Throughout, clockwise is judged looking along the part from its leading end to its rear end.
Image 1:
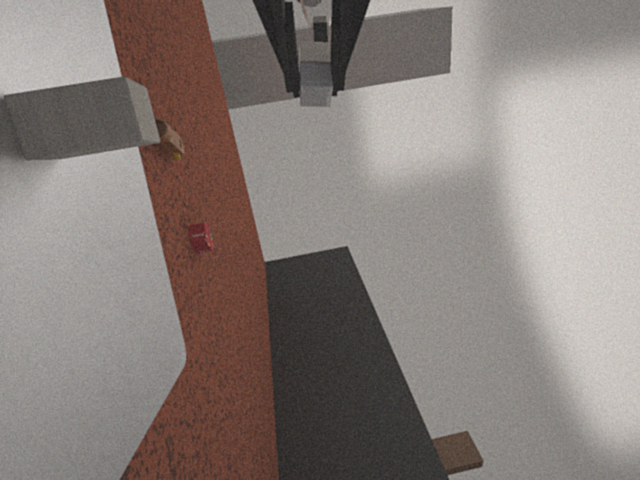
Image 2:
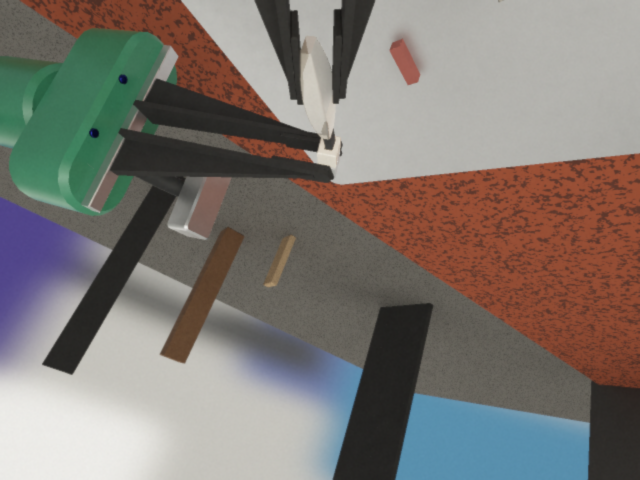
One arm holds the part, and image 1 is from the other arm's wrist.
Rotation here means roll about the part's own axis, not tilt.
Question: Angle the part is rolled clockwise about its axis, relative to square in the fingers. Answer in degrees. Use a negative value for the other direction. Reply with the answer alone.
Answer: -17
